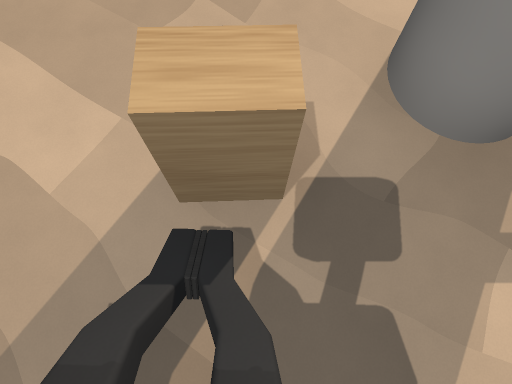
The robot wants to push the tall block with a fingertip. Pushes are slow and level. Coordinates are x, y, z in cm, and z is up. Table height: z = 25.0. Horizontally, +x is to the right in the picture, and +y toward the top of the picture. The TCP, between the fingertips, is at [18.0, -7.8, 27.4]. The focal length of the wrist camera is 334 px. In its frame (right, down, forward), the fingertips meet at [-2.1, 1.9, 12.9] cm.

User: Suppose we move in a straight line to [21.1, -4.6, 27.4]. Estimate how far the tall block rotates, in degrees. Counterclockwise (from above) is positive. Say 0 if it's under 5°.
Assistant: 21
